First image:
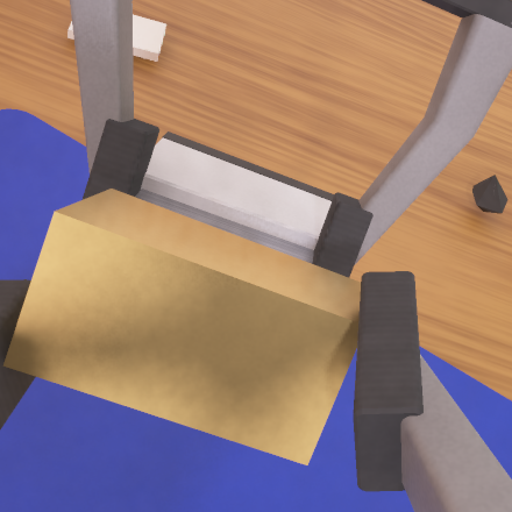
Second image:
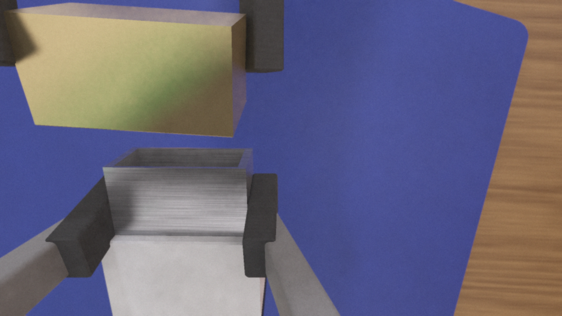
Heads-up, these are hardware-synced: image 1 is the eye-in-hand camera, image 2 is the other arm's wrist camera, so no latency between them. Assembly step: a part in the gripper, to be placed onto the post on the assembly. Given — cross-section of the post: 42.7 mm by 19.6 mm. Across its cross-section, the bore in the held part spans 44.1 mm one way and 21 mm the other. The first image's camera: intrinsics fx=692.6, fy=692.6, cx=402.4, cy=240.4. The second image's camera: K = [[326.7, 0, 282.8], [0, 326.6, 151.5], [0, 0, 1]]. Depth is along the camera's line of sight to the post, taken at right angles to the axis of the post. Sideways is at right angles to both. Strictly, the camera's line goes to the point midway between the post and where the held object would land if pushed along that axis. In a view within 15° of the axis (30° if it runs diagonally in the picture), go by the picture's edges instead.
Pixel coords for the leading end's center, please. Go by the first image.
(217, 297)

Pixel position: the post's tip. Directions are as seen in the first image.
(199, 298)

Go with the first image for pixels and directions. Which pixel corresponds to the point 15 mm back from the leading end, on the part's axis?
(201, 322)

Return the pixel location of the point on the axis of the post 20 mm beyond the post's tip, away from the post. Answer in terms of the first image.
(177, 346)

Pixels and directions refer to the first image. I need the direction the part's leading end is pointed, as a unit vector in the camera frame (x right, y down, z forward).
[-0.09, -0.20, 0.98]

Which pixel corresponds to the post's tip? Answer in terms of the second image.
(184, 156)

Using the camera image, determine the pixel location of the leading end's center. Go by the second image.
(153, 112)

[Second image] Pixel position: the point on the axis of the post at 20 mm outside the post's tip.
(177, 95)

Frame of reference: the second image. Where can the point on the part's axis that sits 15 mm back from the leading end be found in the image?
(146, 58)

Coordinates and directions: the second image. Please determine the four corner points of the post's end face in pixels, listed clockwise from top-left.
(102, 167), (132, 147), (252, 148), (245, 168)

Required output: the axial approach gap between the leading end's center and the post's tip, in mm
16.8

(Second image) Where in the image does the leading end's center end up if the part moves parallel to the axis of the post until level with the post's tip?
(160, 168)

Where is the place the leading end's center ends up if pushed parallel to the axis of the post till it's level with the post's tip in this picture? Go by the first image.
(231, 261)

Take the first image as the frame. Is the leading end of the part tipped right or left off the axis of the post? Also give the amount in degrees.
4° right

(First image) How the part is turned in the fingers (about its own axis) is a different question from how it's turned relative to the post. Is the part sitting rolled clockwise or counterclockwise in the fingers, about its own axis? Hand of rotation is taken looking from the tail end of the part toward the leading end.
Clockwise

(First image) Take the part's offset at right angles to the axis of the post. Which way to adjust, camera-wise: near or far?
Far.

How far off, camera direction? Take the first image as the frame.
10.7 mm too close to the camera.

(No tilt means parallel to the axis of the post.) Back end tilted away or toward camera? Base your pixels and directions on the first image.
toward

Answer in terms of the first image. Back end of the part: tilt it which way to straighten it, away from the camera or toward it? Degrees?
Away from the camera, 10°
